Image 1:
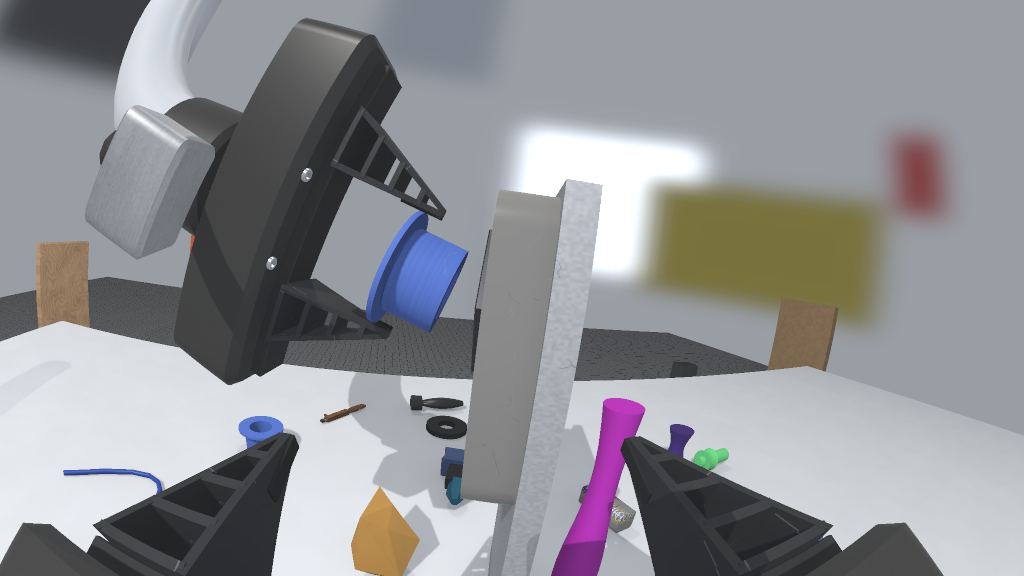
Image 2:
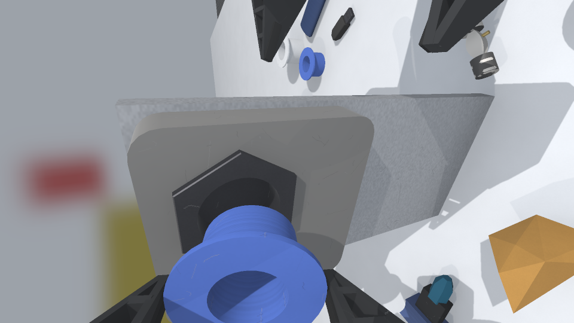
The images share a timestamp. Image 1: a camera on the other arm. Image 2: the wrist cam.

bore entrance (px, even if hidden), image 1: (483, 297)
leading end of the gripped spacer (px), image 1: (448, 292)
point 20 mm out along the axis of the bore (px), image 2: (256, 251)
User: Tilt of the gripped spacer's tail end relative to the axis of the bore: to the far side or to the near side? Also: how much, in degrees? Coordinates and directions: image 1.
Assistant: 6 degrees to the near side
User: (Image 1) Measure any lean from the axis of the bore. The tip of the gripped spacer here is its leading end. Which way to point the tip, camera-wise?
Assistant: Toward the camera.
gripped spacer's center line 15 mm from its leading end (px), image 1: (412, 274)
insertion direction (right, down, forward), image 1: [0.99, 0.14, 0.00]
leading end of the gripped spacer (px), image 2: (251, 243)
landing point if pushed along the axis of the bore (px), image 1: (484, 297)
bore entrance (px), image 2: (241, 213)
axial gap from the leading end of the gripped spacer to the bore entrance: 13.2 mm
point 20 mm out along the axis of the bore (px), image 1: (429, 290)
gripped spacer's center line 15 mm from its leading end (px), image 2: (249, 278)
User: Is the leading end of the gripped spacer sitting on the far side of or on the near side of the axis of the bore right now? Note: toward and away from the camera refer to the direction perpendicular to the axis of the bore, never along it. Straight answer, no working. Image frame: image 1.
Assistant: far side
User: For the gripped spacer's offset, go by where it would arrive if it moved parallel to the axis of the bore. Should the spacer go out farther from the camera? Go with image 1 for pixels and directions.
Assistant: No
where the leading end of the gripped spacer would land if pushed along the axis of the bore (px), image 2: (241, 220)
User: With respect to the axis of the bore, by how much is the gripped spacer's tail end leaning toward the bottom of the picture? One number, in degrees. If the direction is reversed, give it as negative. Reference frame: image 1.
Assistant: -18
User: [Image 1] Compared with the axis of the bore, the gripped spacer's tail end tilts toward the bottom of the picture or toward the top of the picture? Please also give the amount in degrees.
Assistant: 18 degrees up
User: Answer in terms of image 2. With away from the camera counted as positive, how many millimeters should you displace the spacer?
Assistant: -3.2 mm
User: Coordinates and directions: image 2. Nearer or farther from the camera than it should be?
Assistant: farther
